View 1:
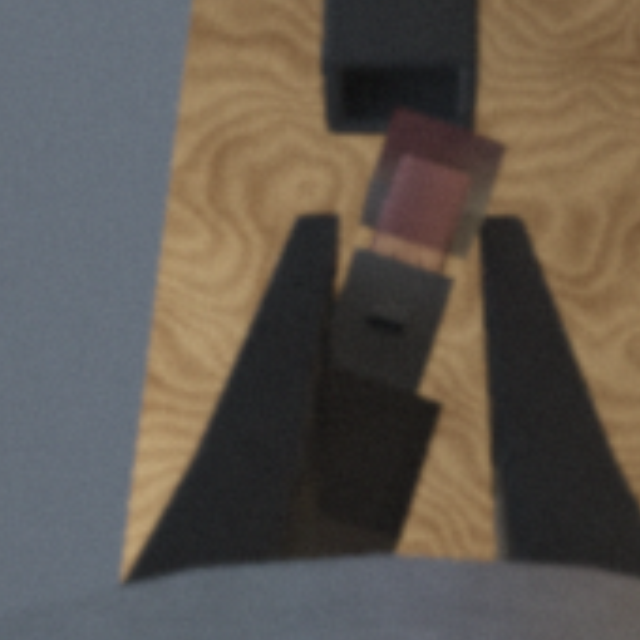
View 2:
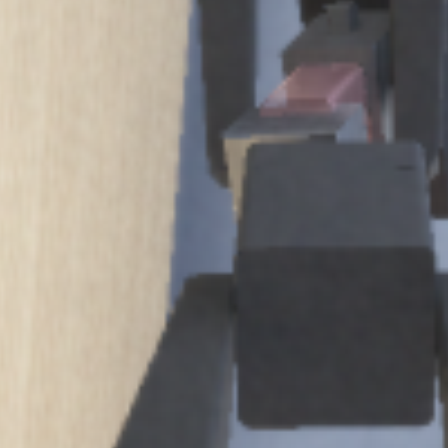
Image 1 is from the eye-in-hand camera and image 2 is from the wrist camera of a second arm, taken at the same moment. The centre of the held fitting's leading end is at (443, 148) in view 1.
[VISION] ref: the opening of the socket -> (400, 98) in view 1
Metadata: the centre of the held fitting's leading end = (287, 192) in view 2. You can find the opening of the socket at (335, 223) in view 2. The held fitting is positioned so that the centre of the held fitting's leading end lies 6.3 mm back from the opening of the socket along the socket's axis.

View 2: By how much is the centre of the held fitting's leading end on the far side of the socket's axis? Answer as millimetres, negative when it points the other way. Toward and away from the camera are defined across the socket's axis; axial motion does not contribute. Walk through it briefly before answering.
View 2: tip at (287, 192), socket at (335, 223)
View 1: tip at (443, 148), socket at (400, 98)
Let g be the gap along the axis, d the offset away from view 2's camera, and s the offset to the right in view 2
s ≈ -4.6 mm
In view 2 it looks 3.0 mm out along the axis: 0.39 g - 0.92 d - 0.03 s = 3.0
In view 1 it looks 5.1 mm out along the axis: 0.87 g + 0.49 d + 0.02 s = 5.1
Solving: g = 6.2 mm, d = -0.5 mm
Final answer: -0.5

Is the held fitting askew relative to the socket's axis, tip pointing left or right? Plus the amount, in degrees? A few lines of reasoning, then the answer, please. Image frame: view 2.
Tip at (287, 192)
30 mm back along its center line: (371, 94)
If it were straight, that would be at (293, 88)
The difference has a component of 78.9 px right
At about 9.2 px/mm, that's 78.9 / 9.2 = 8.6 mm
Its tail end leans asin(8.6 / 30) = 17° that way, so its tip points left
Final answer: left, 17°

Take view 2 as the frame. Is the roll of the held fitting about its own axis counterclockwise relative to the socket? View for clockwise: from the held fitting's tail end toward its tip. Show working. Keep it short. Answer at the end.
Across its tip, its midline runs from (278, 136) to (295, 247)
Matched to the socket, that would run from (286, 136) to (288, 246)
So it's rolled about 8° clockwise
Final answer: no

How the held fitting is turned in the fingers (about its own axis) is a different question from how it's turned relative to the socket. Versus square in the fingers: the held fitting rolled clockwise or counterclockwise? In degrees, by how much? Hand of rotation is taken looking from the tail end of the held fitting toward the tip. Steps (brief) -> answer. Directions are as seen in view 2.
Across its tip, its midline runs from (278, 136) to (295, 247)
Square in the fingers, that would run from (286, 136) to (288, 246)
So it's rolled about 7° clockwise
Final answer: clockwise, 7°
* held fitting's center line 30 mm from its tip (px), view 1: (352, 418)
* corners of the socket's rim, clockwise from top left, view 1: (340, 68), (459, 69), (456, 126), (344, 125)
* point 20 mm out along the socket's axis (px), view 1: (397, 273)
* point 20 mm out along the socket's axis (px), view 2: (335, 146)
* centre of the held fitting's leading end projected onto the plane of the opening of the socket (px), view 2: (285, 218)
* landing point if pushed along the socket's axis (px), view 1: (444, 95)

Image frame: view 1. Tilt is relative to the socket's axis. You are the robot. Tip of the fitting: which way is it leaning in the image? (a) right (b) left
a

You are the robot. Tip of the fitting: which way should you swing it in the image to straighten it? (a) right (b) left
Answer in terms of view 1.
b
